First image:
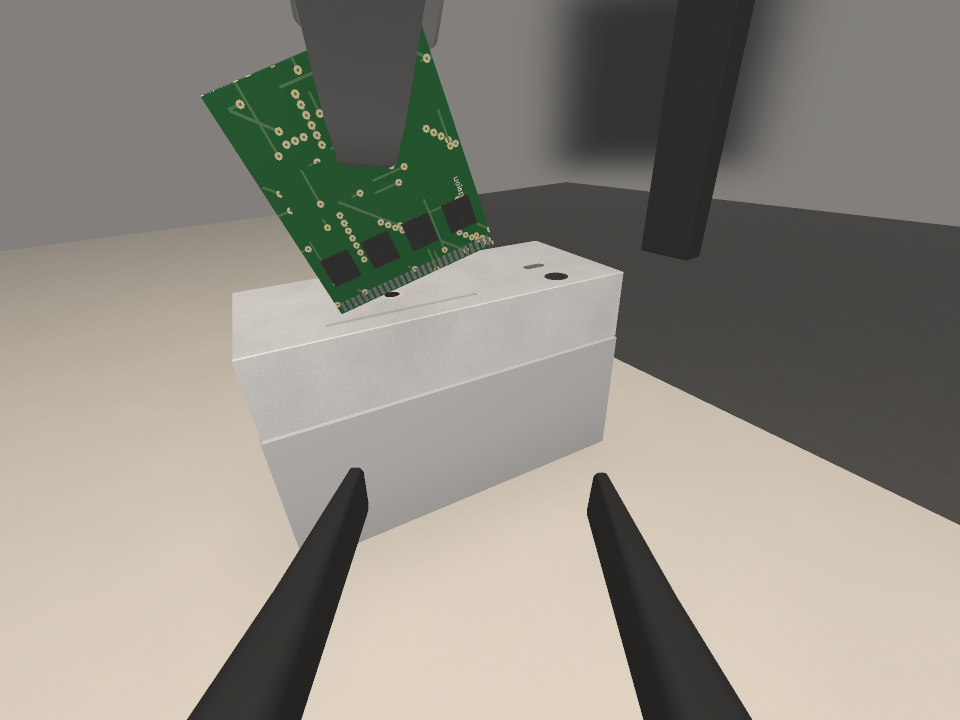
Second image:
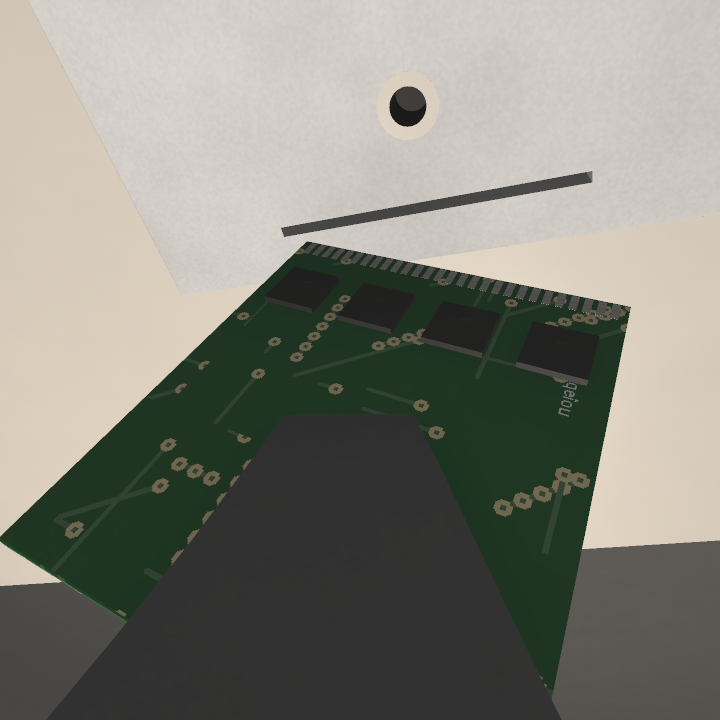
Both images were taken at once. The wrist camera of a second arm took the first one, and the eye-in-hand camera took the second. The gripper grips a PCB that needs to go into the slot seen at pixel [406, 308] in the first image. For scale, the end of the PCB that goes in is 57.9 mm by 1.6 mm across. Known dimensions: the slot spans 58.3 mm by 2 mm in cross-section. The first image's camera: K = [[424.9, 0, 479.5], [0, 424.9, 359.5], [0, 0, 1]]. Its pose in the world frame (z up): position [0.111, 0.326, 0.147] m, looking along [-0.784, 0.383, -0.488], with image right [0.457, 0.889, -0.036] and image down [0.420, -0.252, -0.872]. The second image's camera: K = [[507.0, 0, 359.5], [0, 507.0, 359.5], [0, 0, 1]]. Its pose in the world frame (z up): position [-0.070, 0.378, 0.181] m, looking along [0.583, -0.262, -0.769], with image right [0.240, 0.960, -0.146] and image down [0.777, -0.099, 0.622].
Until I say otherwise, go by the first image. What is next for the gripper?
Swing the PCB's back end 18° right and 7° away from the camera, pivoting on its leading end. Roll it 11° counterclockwise, as seen from its back end. Shift the PCB 5.6 mm left and 6.1 mm away from the camera. Then slide it straight in.
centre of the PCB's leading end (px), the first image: (418, 278)
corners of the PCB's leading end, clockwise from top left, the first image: (344, 311), (490, 243), (491, 245), (344, 313)
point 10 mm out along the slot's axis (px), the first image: (402, 282)
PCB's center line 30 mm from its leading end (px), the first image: (378, 194)
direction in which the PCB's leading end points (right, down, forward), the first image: [0.32, 0.73, 0.61]
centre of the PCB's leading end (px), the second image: (449, 273)
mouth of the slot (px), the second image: (425, 206)
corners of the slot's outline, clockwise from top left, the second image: (282, 227), (589, 171), (589, 183), (286, 236)
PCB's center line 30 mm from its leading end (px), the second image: (375, 389)
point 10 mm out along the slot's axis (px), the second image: (422, 229)
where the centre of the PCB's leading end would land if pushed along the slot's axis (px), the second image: (449, 239)
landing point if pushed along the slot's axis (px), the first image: (422, 313)

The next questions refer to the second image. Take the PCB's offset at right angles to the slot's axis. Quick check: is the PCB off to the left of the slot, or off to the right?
It's off to the right.

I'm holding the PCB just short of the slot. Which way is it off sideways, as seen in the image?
Right.
